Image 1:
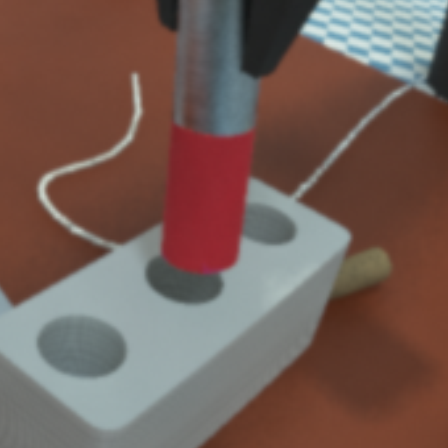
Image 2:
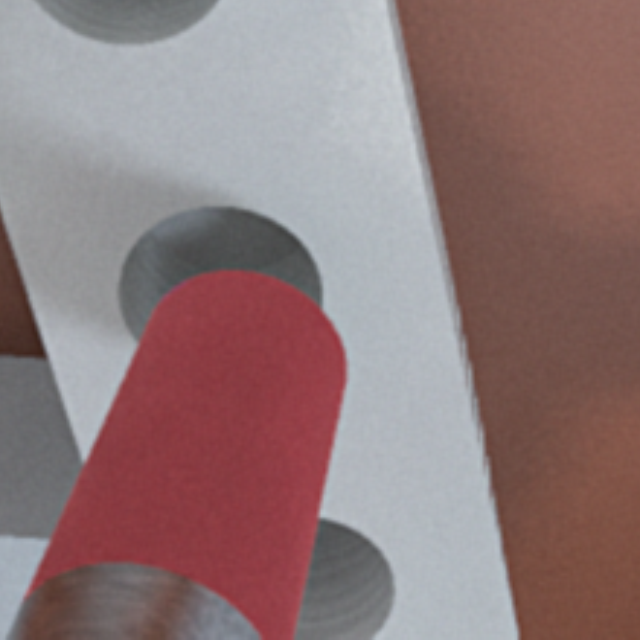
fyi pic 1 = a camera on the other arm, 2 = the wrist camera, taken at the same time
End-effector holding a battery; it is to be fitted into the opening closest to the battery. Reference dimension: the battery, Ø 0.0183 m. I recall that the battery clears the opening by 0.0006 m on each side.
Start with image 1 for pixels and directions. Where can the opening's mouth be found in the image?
[184, 277]
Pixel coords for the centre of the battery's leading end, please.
[199, 254]
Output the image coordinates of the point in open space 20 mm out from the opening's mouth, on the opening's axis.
[201, 209]
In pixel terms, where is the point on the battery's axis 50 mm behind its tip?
[220, 45]
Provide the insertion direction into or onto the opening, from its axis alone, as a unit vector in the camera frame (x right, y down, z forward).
[-0.09, 0.85, 0.52]
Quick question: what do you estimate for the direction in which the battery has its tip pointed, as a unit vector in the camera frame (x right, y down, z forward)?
[0.00, 0.91, 0.41]
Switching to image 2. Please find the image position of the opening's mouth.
[220, 296]
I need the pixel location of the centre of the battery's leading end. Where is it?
[245, 357]
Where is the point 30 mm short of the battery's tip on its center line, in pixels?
[156, 631]
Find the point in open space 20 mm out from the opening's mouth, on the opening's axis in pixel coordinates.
[205, 439]
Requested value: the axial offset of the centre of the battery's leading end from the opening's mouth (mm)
9.2 mm
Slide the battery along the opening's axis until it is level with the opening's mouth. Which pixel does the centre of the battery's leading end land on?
[250, 297]
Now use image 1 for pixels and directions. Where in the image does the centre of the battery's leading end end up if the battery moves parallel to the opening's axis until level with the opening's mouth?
[191, 284]
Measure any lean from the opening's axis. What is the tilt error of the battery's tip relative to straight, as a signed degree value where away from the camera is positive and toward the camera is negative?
-6°
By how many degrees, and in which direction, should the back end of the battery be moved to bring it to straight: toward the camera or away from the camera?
6°, toward the camera
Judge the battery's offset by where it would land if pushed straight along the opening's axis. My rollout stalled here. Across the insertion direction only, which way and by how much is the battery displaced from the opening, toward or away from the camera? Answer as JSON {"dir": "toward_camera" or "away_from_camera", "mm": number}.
{"dir": "toward_camera", "mm": 1.9}
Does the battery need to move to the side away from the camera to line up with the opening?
Yes
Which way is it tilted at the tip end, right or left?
right
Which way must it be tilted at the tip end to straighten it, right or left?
left
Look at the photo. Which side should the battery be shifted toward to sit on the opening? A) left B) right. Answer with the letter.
A
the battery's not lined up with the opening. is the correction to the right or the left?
to the left
